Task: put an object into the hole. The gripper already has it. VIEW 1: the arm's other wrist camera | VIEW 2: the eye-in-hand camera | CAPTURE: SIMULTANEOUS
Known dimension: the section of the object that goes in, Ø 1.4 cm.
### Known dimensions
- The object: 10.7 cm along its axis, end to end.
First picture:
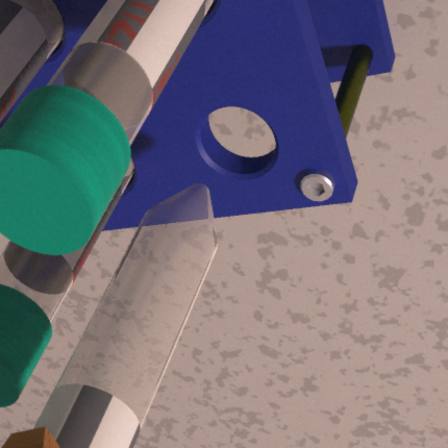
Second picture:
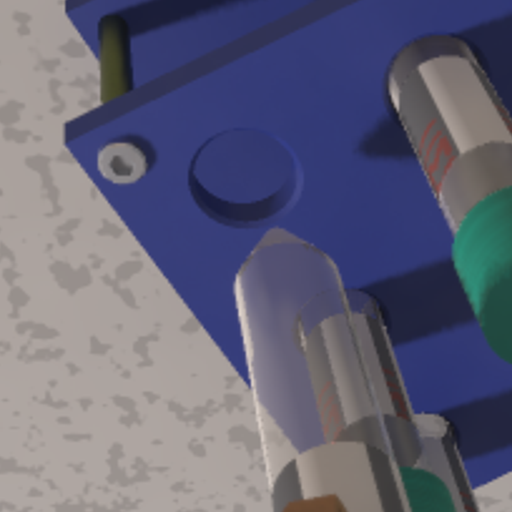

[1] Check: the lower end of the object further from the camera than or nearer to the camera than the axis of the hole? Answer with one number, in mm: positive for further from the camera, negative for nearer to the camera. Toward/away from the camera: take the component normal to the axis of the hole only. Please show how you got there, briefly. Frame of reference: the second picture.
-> The second picture: leading end at [276, 238], hole at [246, 179]
The first picture: leading end at [200, 190], hole at [236, 144]
Let g be the gap along the axis, d the offset away from the second picture's camera, and s the offset to the right in the second picture
s ≈ 2.3 mm
In the second picture it looks 8.5 mm out along the axis: 0.48 g + 0.88 d - 0.01 s = 8.5
In the first picture it looks 10.2 mm out along the axis: 0.62 g - 0.72 d + 0.3 s = 10.2
Solving: g = 16.3 mm, d = 0.8 mm
Answer: 0.8
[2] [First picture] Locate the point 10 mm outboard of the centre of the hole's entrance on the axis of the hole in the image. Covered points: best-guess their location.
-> [222, 175]
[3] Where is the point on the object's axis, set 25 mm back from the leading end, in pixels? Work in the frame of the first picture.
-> [156, 284]
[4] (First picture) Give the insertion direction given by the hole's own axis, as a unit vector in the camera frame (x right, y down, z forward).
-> [0.28, -0.76, 0.58]
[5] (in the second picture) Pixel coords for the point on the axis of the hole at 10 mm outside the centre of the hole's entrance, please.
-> [254, 213]
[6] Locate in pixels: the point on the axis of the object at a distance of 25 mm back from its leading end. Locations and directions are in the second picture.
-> [301, 341]
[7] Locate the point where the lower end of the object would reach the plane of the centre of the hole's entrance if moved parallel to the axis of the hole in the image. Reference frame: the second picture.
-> [263, 182]
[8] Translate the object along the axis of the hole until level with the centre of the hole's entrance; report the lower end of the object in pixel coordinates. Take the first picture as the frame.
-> [224, 138]
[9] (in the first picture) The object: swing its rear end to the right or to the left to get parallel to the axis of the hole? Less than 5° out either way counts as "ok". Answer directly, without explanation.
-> ok
